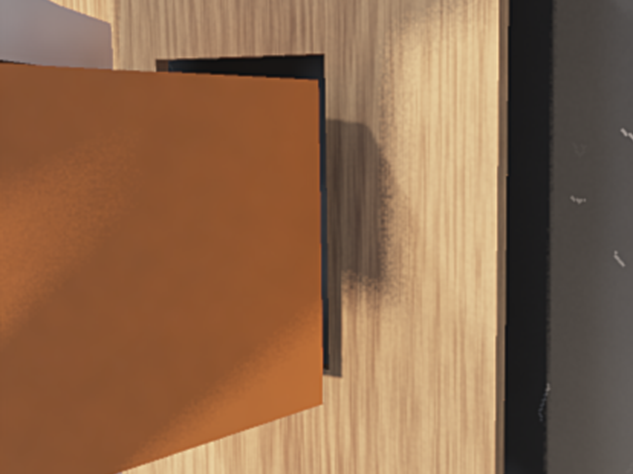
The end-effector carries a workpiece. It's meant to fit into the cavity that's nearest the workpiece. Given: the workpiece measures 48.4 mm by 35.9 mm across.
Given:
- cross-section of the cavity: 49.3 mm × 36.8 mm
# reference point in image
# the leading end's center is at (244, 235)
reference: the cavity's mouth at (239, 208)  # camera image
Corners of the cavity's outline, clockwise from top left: (155, 59), (324, 53), (329, 370), (165, 341)
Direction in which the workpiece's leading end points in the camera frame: [0.57, -0.10, 0.81]
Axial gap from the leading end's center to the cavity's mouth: 3.0 mm
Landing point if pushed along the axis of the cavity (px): (257, 234)
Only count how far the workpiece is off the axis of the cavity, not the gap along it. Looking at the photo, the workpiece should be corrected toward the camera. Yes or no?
No
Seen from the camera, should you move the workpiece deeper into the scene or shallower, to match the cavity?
Deeper
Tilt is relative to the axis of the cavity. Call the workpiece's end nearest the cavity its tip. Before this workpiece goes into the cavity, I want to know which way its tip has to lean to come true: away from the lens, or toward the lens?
Away from the lens
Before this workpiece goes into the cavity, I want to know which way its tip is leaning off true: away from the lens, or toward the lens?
Toward the lens
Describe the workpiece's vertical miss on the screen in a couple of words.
Too far down
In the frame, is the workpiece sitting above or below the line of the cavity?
Below
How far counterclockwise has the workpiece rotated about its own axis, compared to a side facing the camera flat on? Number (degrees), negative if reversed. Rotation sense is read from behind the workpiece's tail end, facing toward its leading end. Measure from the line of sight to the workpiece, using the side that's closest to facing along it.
-9
